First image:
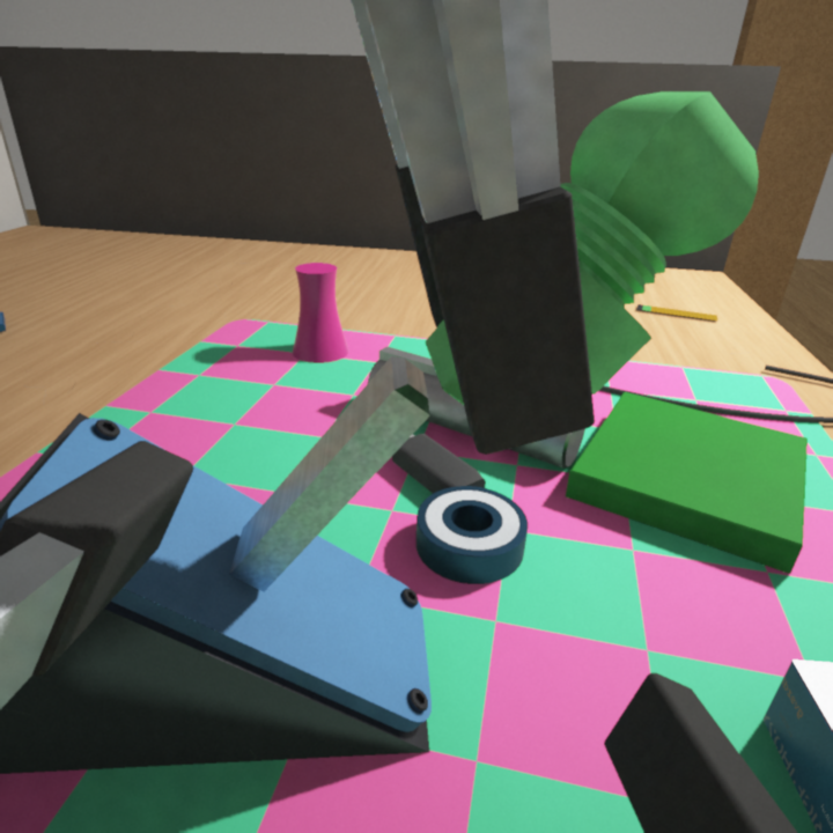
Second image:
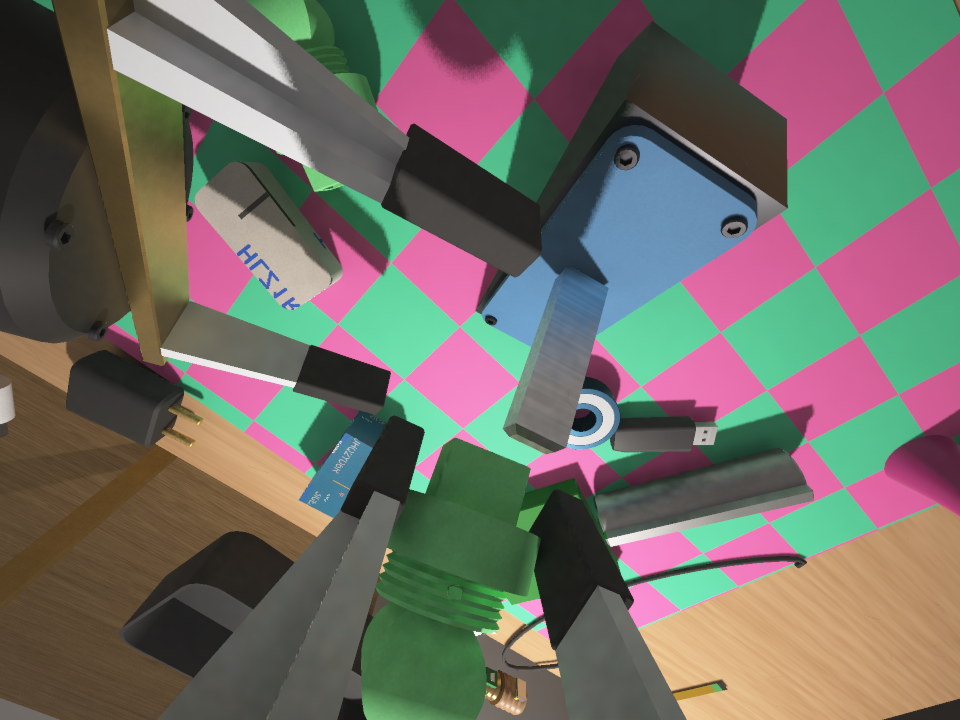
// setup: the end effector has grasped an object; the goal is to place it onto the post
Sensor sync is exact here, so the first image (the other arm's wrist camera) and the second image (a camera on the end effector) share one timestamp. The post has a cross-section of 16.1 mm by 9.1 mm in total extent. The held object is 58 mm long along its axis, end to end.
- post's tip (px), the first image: (416, 377)
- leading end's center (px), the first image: (462, 385)
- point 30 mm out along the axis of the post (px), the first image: (519, 263)
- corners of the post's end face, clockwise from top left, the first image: (404, 358), (423, 372), (428, 398), (408, 383)
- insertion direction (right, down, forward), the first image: [-0.64, 0.69, 0.33]
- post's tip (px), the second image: (531, 444)
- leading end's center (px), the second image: (485, 455)
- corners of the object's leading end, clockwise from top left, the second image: (442, 444), (454, 436), (532, 468), (511, 472)
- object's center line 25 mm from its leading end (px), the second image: (454, 552)
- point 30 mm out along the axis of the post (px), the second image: (496, 558)
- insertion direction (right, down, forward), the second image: [0.35, -0.83, 0.43]
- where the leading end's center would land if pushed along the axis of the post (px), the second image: (494, 431)
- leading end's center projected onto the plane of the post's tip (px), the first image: (436, 412)
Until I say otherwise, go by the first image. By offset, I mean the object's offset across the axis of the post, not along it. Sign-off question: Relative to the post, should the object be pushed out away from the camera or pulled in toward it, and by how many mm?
Out away from the camera, 8.0 mm
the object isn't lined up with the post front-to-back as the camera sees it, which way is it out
forward, toward the camera
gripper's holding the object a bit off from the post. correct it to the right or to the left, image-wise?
to the left
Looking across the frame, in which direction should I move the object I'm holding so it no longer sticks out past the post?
To the left.
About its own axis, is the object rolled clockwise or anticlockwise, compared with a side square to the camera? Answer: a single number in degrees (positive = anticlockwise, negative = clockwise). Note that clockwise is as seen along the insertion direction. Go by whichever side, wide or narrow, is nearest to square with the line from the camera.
26
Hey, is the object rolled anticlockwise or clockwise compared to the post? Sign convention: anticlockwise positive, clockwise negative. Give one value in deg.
2
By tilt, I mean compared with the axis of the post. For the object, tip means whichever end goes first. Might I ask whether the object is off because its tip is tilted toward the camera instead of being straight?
Yes
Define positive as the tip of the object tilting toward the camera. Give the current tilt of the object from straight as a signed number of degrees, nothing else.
2
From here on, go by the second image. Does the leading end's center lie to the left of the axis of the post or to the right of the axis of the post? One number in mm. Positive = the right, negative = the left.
-11.1
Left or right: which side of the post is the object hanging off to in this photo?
left
